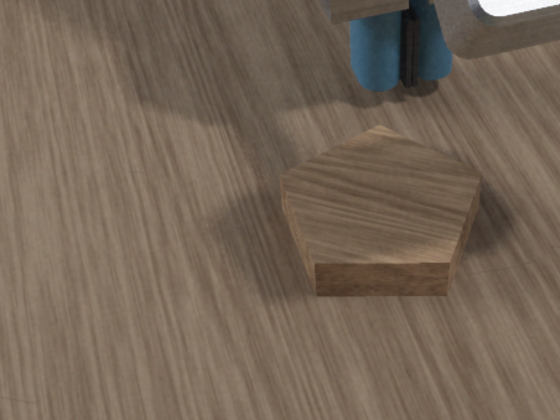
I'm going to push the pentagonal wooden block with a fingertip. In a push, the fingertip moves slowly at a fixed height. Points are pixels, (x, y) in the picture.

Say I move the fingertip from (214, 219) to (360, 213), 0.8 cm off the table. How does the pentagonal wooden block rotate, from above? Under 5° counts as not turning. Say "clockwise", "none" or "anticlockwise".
none
